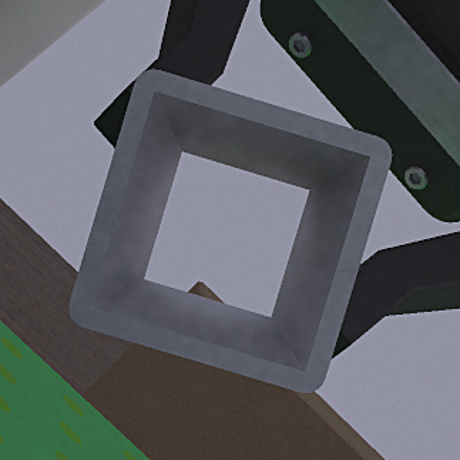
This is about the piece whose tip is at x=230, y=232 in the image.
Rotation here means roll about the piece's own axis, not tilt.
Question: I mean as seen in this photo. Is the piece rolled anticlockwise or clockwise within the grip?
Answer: anticlockwise

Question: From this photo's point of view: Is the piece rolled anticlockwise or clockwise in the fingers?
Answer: anticlockwise
